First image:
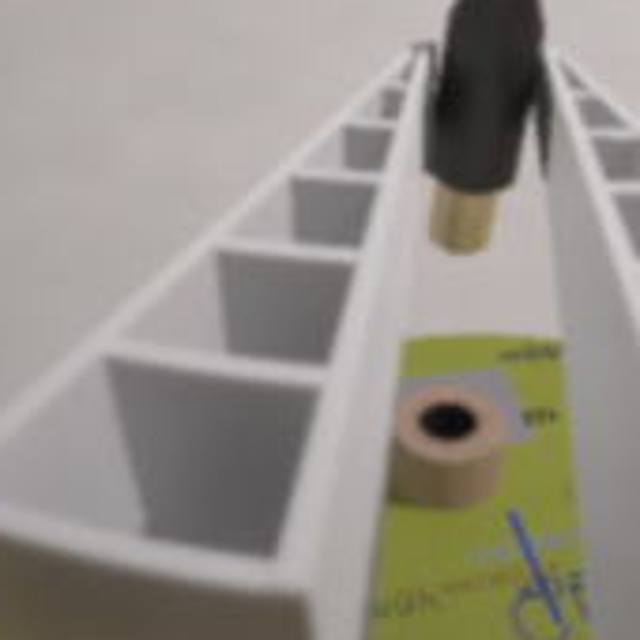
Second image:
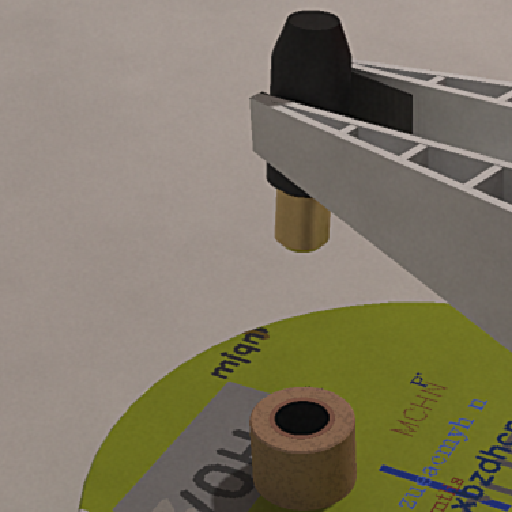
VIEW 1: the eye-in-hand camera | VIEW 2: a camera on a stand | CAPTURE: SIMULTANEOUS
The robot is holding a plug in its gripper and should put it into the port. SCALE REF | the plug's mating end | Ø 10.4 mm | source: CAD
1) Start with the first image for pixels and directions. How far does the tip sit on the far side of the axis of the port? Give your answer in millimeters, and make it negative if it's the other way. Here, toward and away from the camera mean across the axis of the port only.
-1.8

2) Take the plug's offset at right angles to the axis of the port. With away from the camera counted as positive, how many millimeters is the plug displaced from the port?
-1.8 mm

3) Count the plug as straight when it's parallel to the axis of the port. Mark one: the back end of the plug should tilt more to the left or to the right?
left

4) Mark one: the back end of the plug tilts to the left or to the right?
right

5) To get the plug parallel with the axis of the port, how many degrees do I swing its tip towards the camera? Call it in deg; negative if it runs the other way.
1
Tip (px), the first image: [457, 243]
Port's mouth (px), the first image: [448, 421]
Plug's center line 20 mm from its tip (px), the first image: [476, 135]
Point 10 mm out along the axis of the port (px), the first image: [450, 384]
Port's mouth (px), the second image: [301, 418]
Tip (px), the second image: [301, 243]
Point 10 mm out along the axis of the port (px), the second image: [300, 378]
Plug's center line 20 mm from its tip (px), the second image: [306, 148]
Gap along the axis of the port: 42.7 mm
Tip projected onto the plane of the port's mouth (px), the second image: [309, 421]
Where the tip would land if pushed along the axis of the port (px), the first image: [449, 428]
